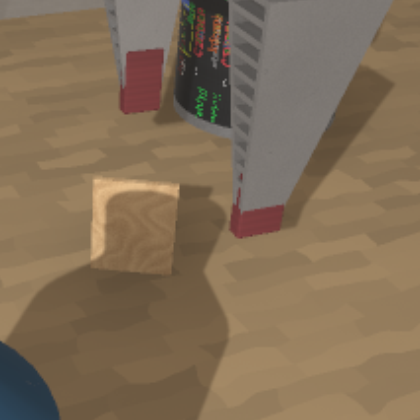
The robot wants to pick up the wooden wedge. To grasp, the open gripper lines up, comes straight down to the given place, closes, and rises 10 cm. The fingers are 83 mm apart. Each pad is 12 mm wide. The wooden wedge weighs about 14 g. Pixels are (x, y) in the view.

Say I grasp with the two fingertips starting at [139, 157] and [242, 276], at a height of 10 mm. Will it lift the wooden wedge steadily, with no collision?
No.
